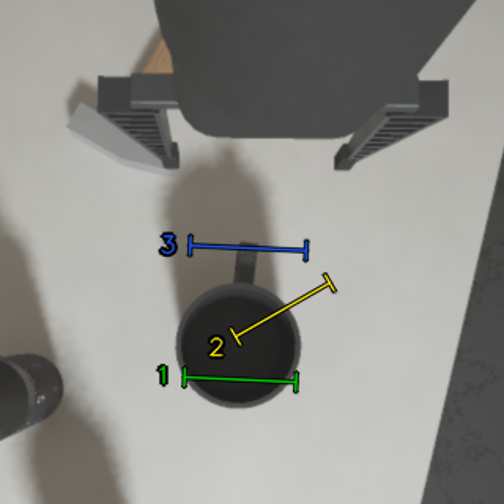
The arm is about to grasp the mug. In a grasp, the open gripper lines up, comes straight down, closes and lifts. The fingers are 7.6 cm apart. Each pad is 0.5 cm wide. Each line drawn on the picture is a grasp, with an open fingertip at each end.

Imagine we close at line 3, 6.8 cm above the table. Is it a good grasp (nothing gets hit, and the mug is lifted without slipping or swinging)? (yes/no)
yes
